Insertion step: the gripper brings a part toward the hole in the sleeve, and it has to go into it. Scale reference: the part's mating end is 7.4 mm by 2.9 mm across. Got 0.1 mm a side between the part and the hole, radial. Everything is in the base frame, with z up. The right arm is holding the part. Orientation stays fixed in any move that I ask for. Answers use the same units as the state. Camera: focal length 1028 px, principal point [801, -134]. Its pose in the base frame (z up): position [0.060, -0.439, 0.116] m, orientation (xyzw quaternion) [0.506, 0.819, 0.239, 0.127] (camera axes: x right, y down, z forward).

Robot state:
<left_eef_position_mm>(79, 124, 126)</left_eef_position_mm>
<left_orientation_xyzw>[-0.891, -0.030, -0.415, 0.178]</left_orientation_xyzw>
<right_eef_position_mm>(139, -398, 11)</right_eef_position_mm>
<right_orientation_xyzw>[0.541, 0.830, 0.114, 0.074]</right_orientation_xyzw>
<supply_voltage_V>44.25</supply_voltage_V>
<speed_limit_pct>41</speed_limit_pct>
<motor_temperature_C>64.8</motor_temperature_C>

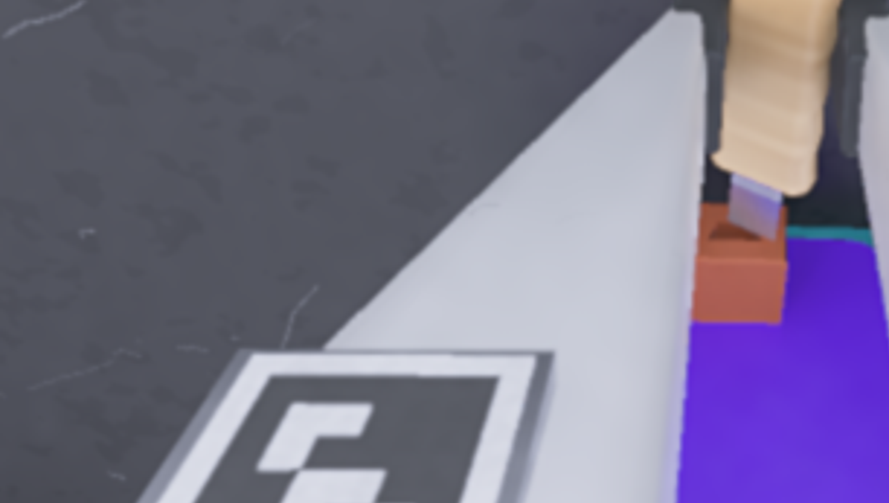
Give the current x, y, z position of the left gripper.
(79, 124, 126)
